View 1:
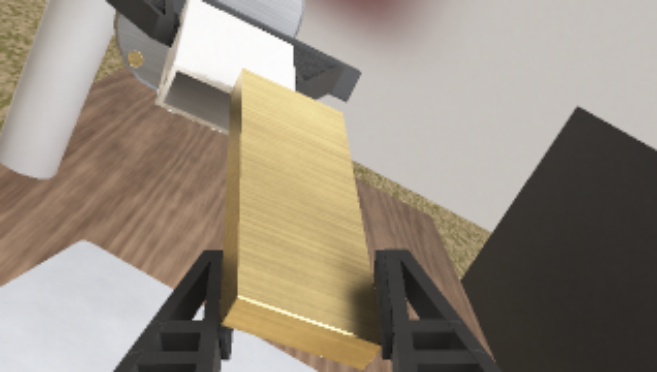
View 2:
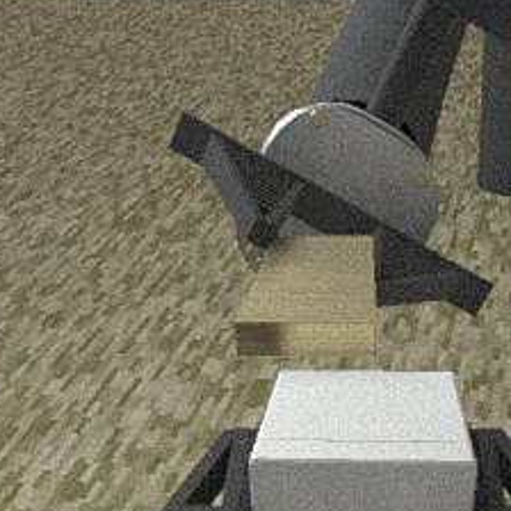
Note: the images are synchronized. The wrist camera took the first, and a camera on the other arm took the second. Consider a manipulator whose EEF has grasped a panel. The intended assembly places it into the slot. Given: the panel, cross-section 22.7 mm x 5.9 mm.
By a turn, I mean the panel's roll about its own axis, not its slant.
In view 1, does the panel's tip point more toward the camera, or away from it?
away
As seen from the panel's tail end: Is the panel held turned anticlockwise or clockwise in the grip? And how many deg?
clockwise, 28 deg
